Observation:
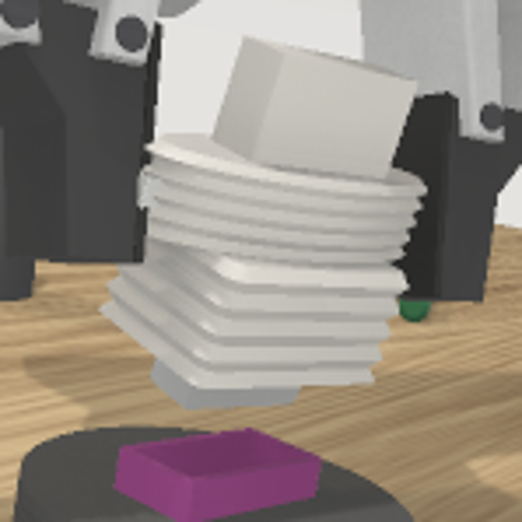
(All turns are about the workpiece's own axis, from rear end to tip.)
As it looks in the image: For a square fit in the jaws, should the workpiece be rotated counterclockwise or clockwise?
clockwise
